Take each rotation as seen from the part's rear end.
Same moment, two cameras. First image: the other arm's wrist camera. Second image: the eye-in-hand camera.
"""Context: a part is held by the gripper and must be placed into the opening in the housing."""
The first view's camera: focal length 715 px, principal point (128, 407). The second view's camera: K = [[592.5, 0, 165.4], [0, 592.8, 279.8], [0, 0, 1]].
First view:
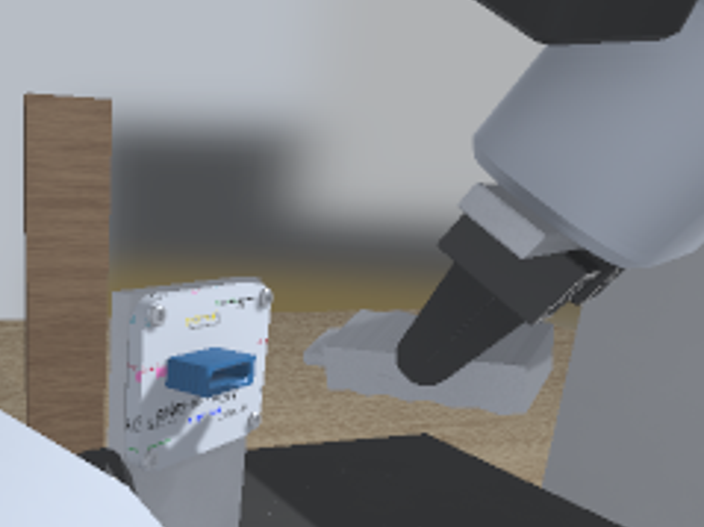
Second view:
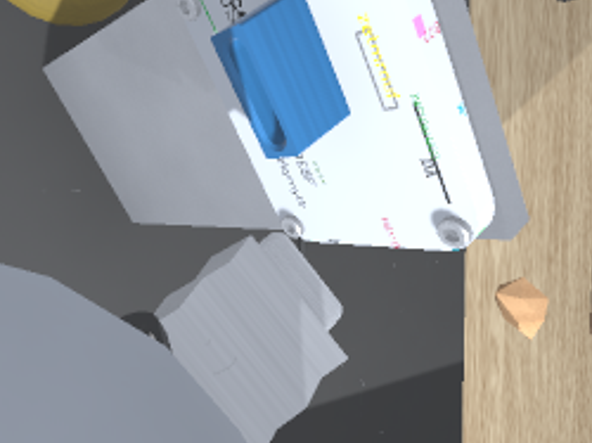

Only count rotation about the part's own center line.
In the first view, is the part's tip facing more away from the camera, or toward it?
Away
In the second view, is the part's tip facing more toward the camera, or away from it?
Away
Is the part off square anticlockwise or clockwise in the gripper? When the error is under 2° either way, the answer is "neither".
Anticlockwise
